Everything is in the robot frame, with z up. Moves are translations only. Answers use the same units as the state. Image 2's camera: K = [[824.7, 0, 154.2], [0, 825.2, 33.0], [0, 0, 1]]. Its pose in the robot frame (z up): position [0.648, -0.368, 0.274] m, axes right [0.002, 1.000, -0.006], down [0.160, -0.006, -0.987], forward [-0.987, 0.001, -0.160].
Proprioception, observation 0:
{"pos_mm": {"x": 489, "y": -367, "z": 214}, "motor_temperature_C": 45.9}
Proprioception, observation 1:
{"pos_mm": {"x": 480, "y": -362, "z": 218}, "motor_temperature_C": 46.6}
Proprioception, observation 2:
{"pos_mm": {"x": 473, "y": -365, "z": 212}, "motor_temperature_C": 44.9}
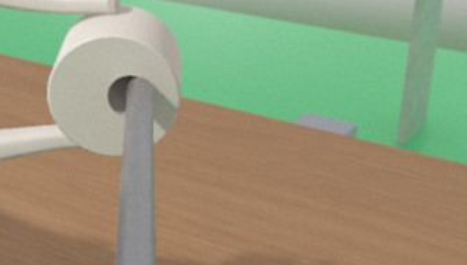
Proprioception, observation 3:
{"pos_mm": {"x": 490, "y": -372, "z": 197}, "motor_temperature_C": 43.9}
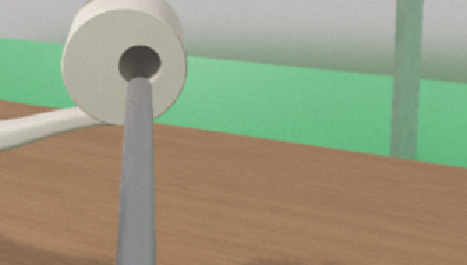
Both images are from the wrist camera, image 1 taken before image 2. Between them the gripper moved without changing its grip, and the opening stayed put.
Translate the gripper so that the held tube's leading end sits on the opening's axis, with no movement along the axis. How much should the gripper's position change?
{"x": 0, "y": 0, "z": 2}
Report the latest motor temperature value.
43.9 C
